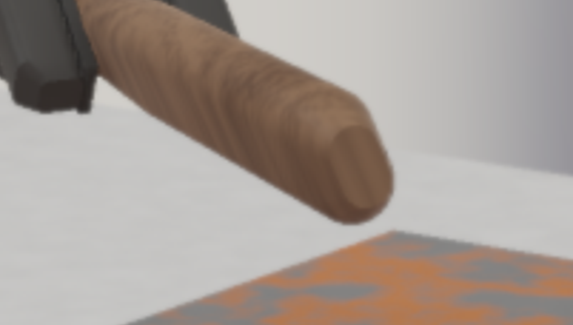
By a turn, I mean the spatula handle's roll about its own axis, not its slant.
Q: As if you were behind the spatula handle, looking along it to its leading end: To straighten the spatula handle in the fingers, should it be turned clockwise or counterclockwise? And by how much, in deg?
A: Counterclockwise, 20 degrees
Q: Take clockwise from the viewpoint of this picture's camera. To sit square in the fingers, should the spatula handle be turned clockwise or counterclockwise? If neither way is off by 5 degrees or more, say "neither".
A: Clockwise
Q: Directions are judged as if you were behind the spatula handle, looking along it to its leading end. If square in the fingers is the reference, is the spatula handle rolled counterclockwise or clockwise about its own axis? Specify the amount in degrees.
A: Clockwise, 20 degrees
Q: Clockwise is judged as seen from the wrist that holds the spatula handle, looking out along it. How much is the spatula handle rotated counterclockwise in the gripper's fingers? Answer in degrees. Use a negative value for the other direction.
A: -20
